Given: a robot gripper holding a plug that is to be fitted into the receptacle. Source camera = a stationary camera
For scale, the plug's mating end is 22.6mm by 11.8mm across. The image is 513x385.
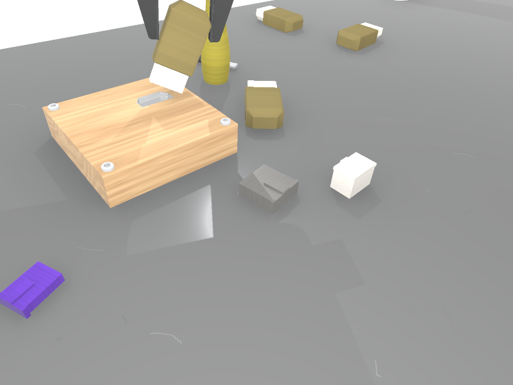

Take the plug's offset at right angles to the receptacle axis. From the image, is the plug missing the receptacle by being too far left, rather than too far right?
No

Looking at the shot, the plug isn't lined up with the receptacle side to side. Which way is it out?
Right

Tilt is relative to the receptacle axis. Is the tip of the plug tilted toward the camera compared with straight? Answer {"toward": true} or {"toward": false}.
{"toward": true}

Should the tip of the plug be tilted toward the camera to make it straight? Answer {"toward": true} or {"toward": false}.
{"toward": false}

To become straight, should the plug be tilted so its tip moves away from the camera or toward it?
It should be tilted so its tip moves away from the camera.

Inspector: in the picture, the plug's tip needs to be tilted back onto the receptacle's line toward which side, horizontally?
Right

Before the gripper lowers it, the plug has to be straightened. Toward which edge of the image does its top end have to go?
Left

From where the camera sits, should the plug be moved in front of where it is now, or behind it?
in front

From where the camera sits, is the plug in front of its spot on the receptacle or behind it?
behind
